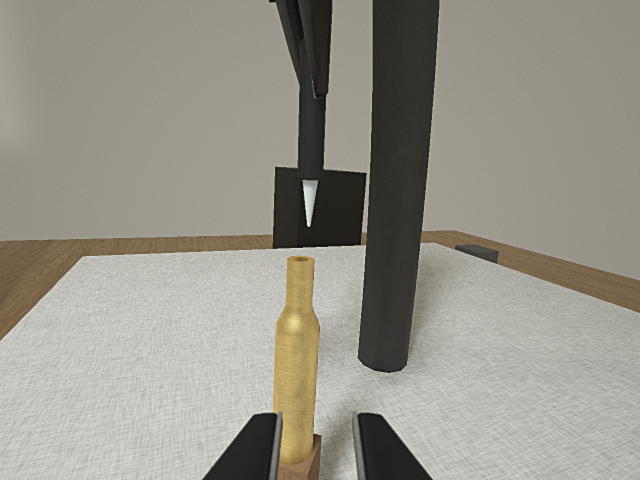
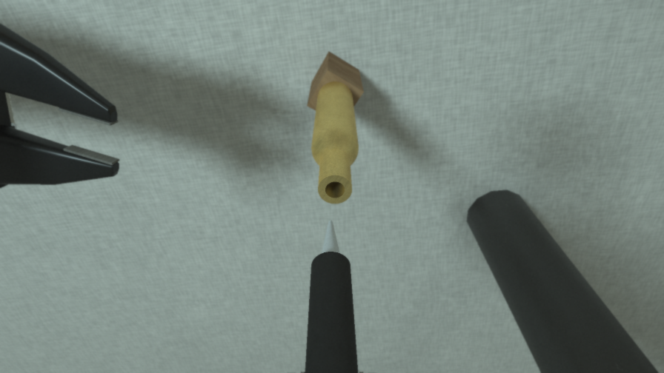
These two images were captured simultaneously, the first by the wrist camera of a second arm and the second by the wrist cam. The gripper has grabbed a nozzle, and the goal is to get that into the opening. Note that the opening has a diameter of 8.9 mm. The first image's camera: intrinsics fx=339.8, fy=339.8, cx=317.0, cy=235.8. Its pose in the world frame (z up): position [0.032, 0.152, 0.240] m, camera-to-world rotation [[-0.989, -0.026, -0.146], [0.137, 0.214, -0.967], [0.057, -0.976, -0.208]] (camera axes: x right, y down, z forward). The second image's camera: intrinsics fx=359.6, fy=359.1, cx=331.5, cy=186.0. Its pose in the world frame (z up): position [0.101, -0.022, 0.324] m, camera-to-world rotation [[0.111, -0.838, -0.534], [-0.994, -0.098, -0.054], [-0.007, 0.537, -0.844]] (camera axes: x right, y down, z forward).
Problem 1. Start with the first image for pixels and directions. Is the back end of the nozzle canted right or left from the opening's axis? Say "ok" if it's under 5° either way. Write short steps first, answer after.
Tip at (308, 226)
50 mm back along its center line: (311, 131)
If it were straight, that would be at (313, 131)
The difference has a component of 2.2 px left
At about 1.93 px/mm, that's 2.2 / 1.93 = 1.1 mm
Its back end leans asin(1.1 / 50) = 1° that way, so its tip points right
Answer: ok
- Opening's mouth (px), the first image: (301, 259)
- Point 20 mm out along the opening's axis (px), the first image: (302, 224)
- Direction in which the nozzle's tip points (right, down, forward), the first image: [-0.03, 0.98, 0.20]
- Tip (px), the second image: (330, 221)
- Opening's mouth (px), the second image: (335, 189)
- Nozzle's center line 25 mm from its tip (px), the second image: (330, 264)
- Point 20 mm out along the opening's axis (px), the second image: (335, 216)
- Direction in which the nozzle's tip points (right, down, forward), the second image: [-0.01, -0.52, 0.85]
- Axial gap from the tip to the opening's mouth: 19.5 mm
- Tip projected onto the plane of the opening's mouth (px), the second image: (330, 195)
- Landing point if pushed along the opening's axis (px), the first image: (307, 260)
